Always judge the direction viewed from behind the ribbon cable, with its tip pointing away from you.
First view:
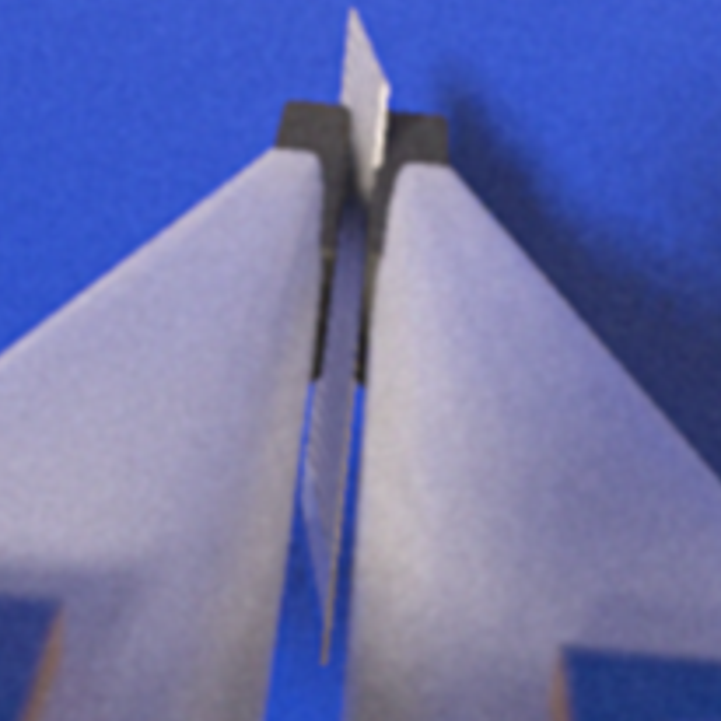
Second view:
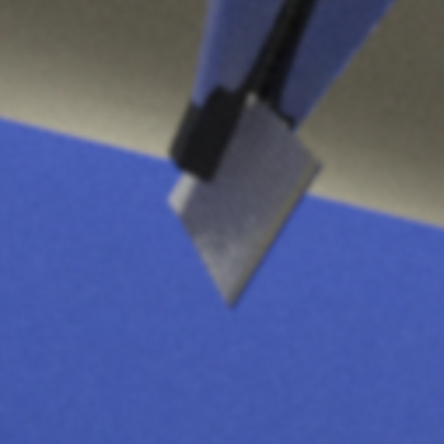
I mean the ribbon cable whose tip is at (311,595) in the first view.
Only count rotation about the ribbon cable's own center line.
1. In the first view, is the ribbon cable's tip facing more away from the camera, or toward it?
away

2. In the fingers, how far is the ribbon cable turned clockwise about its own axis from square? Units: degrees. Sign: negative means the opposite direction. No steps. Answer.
-9

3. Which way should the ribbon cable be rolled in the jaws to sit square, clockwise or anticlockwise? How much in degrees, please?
9 degrees clockwise
